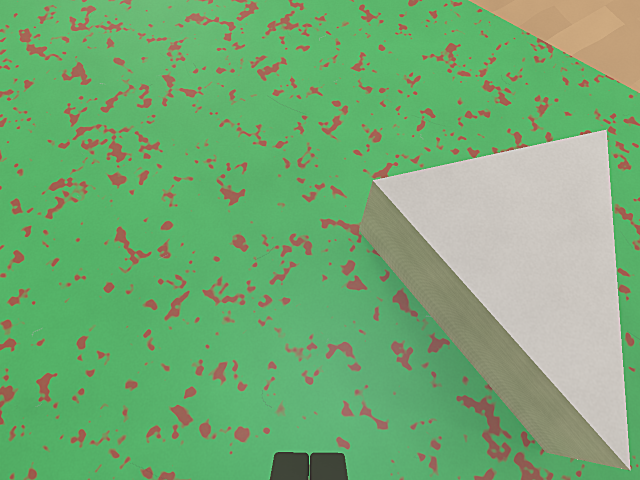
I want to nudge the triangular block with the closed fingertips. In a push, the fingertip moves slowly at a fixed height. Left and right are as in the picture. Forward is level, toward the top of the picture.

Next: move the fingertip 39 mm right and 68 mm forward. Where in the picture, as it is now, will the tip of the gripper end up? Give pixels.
(438, 221)

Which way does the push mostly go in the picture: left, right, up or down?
up

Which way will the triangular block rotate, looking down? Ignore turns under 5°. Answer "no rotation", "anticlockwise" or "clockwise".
clockwise
